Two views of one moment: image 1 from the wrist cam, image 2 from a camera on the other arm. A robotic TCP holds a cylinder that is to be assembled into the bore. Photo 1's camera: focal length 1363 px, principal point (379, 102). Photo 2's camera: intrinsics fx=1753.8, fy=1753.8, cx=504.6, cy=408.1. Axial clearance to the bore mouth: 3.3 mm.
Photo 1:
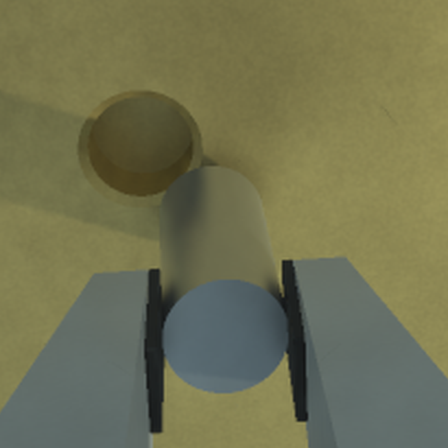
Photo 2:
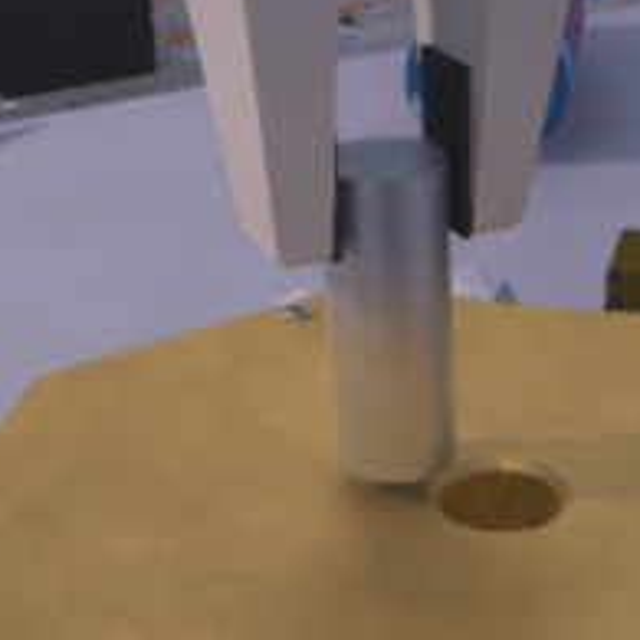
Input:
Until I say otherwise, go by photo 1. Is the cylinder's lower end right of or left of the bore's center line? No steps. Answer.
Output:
right
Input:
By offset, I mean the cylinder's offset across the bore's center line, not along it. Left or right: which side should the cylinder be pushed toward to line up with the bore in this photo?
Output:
left
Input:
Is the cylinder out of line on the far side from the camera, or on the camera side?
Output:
On the far side from the camera, 8.9 mm.
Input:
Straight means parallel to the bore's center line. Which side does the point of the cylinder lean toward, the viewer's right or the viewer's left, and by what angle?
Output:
The viewer's left, 2°
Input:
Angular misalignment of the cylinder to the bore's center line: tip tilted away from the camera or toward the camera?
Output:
toward
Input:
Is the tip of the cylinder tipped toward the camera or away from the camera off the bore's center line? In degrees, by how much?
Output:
toward, 2°
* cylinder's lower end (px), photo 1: (211, 214)
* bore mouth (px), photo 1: (140, 149)
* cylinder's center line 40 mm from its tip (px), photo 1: (225, 335)
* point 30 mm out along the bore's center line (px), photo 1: (132, 218)
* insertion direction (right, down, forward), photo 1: [-0.13, -0.27, 0.96]
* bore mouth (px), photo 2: (500, 492)
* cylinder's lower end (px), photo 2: (397, 452)
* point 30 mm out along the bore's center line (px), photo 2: (506, 282)
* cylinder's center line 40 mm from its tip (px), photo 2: (382, 162)
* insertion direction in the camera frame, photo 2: [-0.03, 0.87, 0.49]
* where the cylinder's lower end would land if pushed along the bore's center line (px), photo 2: (397, 473)
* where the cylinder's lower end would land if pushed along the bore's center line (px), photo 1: (211, 207)
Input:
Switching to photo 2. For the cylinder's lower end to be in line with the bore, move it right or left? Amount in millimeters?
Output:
right, 13.5 mm
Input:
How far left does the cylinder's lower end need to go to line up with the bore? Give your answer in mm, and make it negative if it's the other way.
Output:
-13.5
